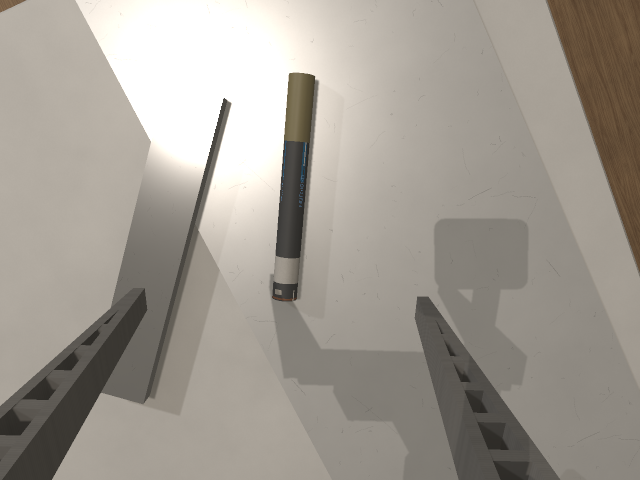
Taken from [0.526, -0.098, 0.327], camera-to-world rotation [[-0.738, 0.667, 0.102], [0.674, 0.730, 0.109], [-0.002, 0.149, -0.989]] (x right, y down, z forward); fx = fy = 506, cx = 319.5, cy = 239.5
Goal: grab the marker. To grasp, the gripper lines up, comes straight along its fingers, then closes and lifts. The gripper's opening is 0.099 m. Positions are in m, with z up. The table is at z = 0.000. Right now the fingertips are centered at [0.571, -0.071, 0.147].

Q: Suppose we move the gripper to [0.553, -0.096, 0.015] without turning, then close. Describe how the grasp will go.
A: It slips out of the fingers as they lift.

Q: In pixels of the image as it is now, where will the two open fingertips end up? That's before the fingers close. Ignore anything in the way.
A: [210, 193] and [371, 198]
